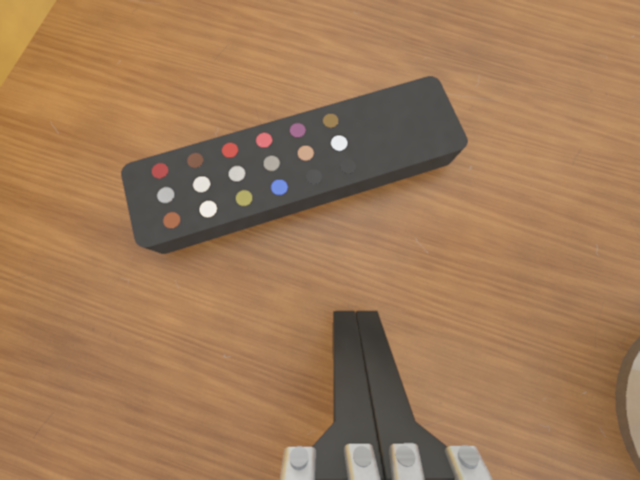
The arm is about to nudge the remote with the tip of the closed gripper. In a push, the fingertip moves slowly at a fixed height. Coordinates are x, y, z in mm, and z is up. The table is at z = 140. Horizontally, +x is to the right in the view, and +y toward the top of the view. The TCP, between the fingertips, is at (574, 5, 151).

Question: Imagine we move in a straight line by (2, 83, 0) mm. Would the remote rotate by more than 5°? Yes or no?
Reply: Yes

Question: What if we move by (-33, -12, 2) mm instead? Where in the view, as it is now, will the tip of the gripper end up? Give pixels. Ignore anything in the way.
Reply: (275, 349)

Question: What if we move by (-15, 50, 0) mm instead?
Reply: (319, 205)
